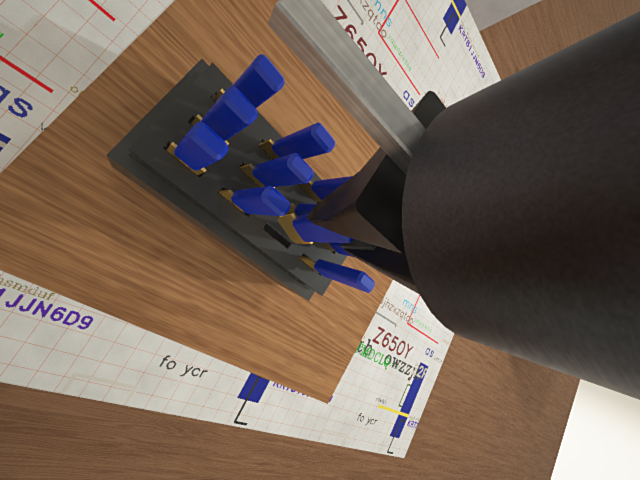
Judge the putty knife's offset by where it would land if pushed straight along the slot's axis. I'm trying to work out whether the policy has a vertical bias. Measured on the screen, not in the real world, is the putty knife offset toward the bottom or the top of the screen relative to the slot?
Top

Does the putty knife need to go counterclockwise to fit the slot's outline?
Yes

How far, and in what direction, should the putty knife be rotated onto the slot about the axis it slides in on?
17.1 degrees counterclockwise

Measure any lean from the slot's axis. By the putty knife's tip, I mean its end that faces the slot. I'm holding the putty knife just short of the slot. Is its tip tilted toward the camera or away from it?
Away from the camera.

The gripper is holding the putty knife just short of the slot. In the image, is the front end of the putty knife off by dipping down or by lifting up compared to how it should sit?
down

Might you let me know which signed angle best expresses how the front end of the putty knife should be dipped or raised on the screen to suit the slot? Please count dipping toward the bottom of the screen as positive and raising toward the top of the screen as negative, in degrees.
-4.3°

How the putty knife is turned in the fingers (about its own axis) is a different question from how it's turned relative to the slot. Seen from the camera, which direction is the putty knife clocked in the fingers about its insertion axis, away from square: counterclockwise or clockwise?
clockwise

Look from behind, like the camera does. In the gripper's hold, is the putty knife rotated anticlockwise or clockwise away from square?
It's rotated clockwise by 17.1 degrees.
